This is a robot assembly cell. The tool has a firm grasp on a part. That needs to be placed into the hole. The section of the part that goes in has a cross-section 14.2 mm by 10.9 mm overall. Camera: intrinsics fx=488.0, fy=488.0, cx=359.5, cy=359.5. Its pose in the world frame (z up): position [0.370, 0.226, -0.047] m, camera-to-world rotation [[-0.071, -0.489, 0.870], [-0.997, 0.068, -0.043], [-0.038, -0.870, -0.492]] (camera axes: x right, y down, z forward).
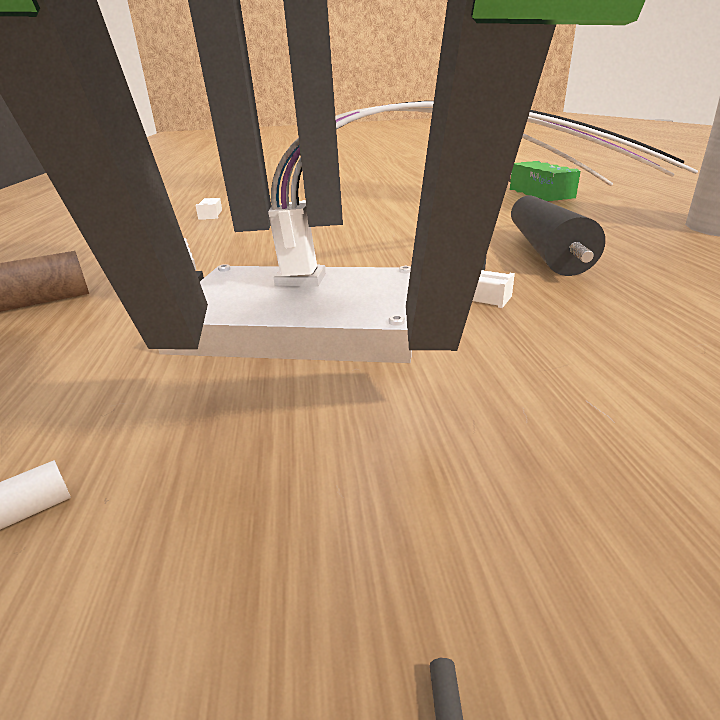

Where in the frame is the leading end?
[299, 271]
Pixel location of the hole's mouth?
[299, 270]
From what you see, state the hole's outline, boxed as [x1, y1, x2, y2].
[280, 266, 318, 274]
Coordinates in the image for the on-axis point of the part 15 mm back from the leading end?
[293, 236]
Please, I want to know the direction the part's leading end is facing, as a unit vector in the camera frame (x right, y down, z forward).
[0.11, 0.87, 0.48]
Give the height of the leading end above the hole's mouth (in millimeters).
2.2 mm
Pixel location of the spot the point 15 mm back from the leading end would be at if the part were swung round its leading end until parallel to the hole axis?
[295, 236]
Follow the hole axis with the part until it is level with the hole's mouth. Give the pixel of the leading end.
[299, 276]
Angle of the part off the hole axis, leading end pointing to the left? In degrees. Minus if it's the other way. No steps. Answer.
-4
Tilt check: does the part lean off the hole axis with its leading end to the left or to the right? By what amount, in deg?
Right, 4°
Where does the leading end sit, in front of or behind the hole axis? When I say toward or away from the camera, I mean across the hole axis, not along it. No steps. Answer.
In front
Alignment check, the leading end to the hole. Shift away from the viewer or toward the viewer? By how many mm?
Away, 7.8 mm
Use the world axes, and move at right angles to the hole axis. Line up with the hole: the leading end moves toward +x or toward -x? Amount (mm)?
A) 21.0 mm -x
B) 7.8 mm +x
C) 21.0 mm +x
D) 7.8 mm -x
B
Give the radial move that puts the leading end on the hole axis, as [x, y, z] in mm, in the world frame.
[7.8, 0.2, 0.0]
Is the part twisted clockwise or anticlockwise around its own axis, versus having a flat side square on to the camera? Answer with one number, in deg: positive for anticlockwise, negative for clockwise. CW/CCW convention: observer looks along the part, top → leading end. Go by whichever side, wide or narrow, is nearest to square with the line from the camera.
-17
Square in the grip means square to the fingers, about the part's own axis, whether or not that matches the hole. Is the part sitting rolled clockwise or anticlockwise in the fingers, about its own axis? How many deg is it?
Clockwise, 11°
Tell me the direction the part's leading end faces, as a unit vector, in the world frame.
[-0.01, -0.08, -1.00]
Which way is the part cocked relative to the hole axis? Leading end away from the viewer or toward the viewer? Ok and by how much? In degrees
Toward, 1°
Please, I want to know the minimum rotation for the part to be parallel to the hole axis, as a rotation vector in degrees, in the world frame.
[4, -1, 0]
